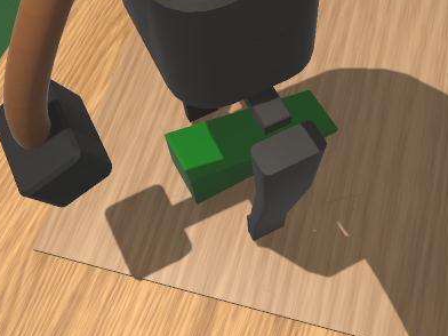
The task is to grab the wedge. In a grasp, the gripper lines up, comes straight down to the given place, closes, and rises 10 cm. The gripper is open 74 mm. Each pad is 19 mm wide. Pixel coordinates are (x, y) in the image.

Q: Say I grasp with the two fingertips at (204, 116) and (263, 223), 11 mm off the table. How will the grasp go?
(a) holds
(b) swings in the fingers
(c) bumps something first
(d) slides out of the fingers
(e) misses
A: a
